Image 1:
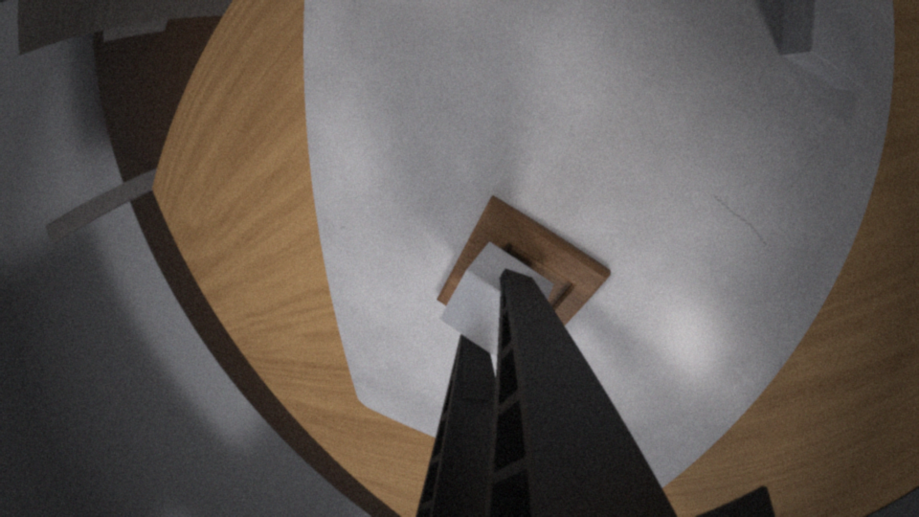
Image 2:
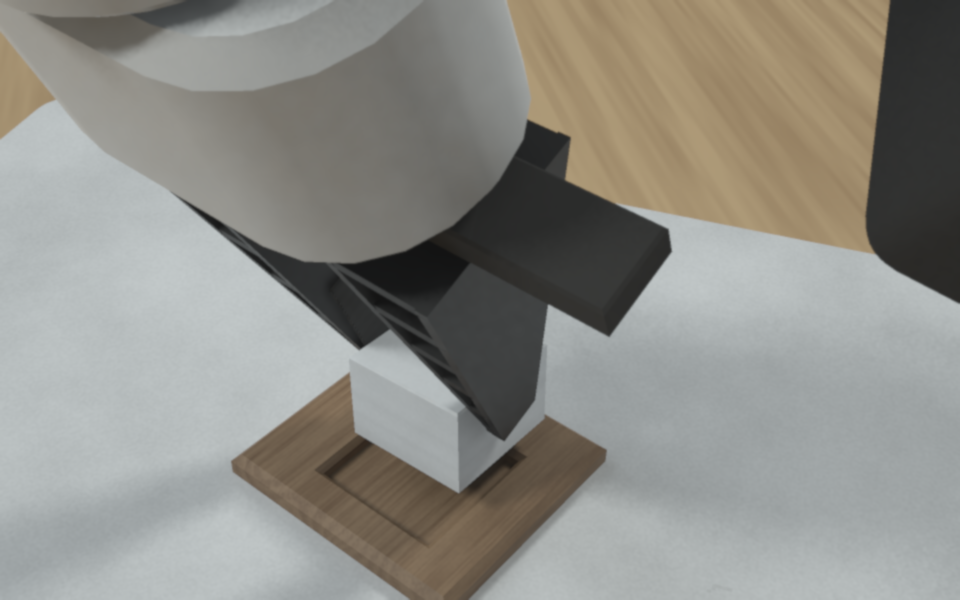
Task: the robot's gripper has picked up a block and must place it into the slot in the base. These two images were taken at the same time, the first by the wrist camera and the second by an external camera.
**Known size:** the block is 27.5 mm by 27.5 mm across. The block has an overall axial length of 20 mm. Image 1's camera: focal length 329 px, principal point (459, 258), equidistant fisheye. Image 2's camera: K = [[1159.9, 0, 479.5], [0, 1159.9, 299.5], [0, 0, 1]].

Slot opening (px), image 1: (522, 291)
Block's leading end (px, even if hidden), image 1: (505, 286)
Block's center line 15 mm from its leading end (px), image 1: (490, 310)
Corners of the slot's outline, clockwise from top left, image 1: (509, 245), (572, 285), (533, 330), (477, 295)
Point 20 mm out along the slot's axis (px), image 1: (509, 321)
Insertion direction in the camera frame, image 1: [0.38, -0.46, 0.80]
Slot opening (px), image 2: (421, 463)
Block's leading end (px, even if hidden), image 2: (450, 426)
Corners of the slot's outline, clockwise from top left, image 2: (322, 469), (415, 394), (519, 457), (428, 541)
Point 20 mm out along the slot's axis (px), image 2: (420, 393)
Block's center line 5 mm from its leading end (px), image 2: (449, 408)
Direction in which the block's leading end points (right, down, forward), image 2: [0.00, 0.81, 0.58]
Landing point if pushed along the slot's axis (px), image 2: (450, 446)
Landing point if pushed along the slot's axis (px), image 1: (509, 278)
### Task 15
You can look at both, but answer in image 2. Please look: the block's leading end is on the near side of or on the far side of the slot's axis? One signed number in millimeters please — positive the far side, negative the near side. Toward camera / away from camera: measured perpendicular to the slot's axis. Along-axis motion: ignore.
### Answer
4.7
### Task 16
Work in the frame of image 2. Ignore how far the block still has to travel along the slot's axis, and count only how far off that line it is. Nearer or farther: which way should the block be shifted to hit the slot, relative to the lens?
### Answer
Nearer
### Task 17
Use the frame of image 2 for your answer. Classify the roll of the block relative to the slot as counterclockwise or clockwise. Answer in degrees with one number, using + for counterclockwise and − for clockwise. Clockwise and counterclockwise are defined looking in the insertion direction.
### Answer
0
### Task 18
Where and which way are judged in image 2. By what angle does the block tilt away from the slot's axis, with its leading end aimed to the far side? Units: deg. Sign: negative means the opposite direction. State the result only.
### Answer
-4
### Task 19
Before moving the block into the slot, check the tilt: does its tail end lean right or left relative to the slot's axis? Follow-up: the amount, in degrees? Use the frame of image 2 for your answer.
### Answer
1° left
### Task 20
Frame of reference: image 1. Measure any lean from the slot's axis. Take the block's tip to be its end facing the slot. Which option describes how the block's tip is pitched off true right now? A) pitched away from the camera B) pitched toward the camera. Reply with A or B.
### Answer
B
